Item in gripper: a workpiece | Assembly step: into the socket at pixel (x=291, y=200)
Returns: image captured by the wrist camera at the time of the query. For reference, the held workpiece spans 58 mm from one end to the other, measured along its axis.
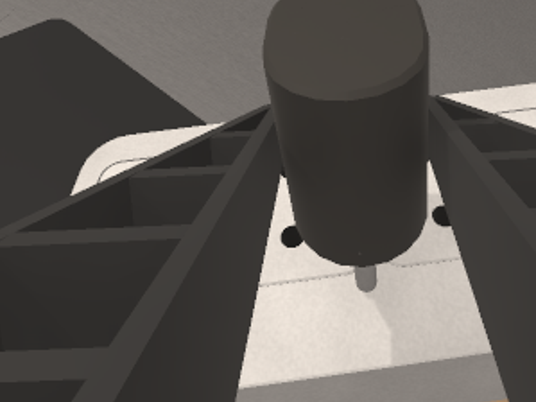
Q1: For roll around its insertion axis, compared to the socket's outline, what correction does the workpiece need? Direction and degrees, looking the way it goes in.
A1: Counterclockwise 4.6°

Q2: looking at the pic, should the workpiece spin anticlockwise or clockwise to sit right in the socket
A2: anticlockwise

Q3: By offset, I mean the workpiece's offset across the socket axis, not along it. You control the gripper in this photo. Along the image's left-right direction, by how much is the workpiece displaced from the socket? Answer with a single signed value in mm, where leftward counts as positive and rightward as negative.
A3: -15.1 mm

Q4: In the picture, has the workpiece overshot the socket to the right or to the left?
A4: It has overshot to the right.

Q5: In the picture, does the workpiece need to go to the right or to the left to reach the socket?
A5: It needs to go to the left.

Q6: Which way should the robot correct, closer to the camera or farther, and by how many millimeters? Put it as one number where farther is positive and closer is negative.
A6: +14.5 mm
